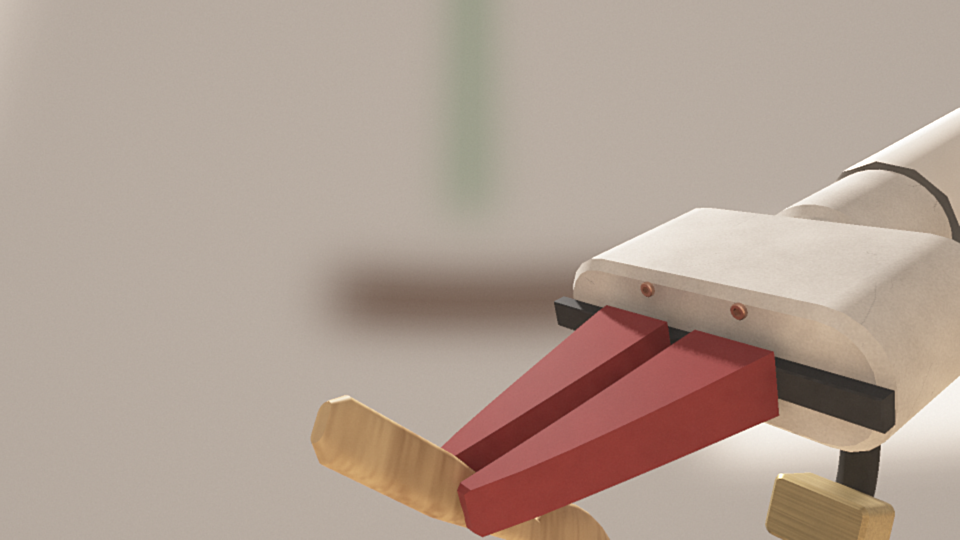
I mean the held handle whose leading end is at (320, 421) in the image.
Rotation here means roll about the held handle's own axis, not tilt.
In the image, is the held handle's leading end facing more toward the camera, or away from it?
Toward
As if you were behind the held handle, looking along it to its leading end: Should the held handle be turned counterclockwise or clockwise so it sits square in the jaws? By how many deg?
Counterclockwise, 30 degrees
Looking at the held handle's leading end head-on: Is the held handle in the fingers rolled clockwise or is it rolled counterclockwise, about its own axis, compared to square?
Counterclockwise
